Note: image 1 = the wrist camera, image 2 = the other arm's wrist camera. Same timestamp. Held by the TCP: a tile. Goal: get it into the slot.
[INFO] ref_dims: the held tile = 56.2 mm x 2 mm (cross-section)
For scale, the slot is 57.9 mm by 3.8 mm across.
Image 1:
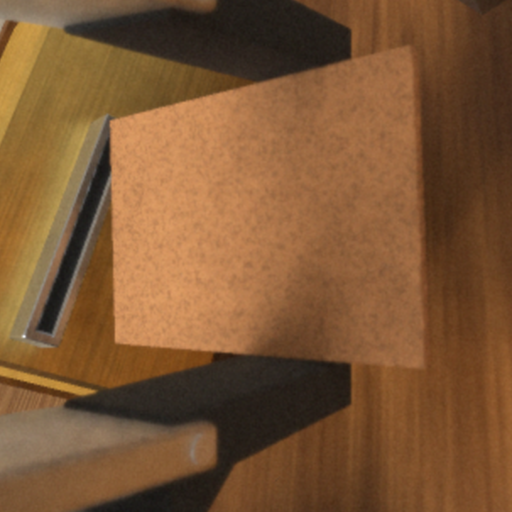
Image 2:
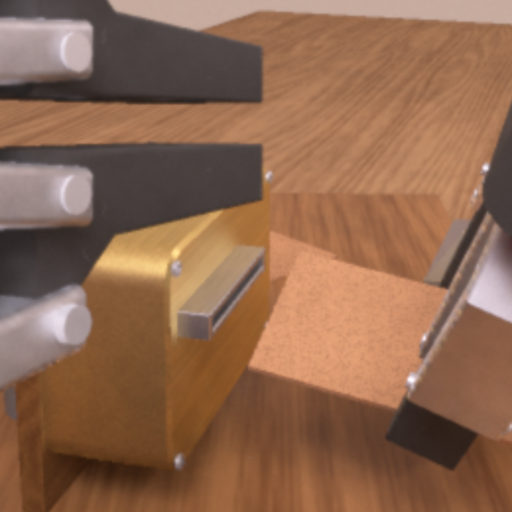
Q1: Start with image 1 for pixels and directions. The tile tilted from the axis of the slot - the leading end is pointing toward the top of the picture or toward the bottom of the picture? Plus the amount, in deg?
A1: up, 6 degrees
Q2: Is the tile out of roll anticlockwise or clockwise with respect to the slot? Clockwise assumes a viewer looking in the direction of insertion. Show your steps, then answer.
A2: Across its leading end, its midline runs from (113, 122) to (118, 341)
Matched to the slot, that would run from (150, 134) to (78, 337)
So it's rolled about 22° anticlockwise
Answer: anticlockwise
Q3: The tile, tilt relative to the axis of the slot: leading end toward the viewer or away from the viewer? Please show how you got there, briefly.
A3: If it were straight, the tile would be seen about 23° from end-on
It's seen about 31° from end-on
Its tail end leans 31 - 23 = 8° away from the viewer, so its leading end points toward the viewer
Answer: toward
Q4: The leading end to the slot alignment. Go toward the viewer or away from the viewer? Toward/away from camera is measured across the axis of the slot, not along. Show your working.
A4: Image 1: leading end at (115, 231), slot at (84, 225)
Image 2: leading end at (275, 306), slot at (240, 290)
Let g be the gap along the axis, d the offset away from image 1's camera, and s the offset downward in image 1
s ≈ 3.7 mm
In image 1 it looks 6.5 mm out along the axis: 0.37 g + 0.93 d - 0.02 s = 6.5
In image 2 it looks 12.9 mm out along the axis: 0.96 g + 0.25 d - 0.13 s = 12.9
Solving: g = 13.5 mm, d = 1.7 mm
Answer: toward
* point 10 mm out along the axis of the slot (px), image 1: (99, 220)
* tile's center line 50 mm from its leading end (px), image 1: (244, 220)
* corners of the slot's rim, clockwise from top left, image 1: (113, 125), (126, 131), (52, 334), (37, 329)
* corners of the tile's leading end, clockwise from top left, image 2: (299, 251), (299, 255), (248, 368), (248, 364)
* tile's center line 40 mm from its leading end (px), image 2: (385, 336)
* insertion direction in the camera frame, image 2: [-0.98, -0.07, 0.21]
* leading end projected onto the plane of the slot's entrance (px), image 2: (238, 302)
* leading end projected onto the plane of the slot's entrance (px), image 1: (95, 236)
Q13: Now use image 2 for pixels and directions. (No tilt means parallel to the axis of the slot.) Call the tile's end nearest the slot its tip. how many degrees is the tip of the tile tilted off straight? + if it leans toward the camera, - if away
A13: +3°
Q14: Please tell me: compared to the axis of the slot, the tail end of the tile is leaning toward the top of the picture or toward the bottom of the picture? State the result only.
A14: down
